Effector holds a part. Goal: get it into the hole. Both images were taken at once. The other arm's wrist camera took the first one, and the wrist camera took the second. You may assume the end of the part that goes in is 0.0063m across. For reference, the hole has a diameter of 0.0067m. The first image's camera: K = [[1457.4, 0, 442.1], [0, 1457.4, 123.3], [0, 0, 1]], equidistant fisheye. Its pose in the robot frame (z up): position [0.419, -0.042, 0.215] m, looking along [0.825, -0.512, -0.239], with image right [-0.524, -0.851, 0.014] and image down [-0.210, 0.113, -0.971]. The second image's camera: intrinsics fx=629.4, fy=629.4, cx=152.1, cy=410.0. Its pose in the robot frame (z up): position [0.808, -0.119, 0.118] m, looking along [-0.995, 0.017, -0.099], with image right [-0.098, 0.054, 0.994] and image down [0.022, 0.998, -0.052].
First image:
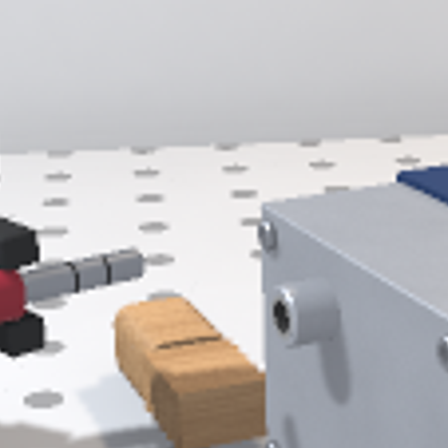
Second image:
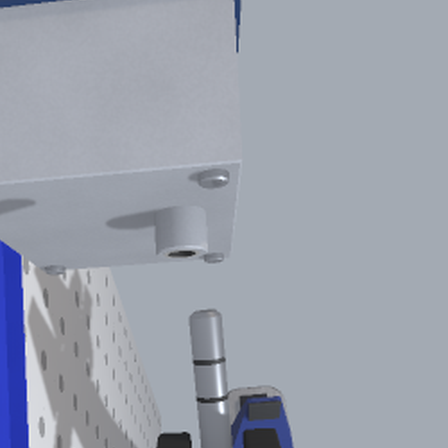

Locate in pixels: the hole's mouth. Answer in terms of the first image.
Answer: (281, 317)
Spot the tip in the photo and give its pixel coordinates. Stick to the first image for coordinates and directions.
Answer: (139, 262)
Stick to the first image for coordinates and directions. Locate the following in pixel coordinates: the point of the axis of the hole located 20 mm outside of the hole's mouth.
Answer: (185, 335)
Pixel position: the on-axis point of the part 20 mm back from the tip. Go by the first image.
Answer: (56, 281)
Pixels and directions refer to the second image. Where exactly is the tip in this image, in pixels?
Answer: (204, 311)
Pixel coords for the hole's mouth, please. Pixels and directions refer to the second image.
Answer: (181, 254)
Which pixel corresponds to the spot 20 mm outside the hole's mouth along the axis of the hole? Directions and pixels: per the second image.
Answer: (186, 337)
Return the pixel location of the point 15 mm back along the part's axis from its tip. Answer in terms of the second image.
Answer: (211, 386)
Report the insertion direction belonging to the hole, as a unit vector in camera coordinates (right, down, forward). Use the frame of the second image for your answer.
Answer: [-0.05, -1.00, -0.02]
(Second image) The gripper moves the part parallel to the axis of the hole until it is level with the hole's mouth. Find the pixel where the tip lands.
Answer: (199, 217)
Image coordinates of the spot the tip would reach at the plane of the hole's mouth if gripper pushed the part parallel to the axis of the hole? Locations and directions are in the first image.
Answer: (219, 249)
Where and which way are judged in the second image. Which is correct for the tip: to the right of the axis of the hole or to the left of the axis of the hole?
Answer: Right
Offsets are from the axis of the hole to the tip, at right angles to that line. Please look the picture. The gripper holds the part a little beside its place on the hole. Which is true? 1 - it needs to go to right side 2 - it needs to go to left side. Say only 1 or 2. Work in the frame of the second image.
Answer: 2
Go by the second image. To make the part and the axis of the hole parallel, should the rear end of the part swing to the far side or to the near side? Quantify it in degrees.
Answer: Near side, 14°
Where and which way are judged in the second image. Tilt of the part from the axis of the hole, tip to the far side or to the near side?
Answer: Near side
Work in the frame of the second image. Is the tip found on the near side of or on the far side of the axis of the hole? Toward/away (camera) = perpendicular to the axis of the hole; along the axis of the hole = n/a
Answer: Near side
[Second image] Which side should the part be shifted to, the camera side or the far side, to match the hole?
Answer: The far side, 29.9 mm.
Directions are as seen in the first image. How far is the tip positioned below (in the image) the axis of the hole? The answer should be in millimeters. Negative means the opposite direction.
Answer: -15.6
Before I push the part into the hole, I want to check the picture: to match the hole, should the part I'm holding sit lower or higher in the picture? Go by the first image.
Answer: lower
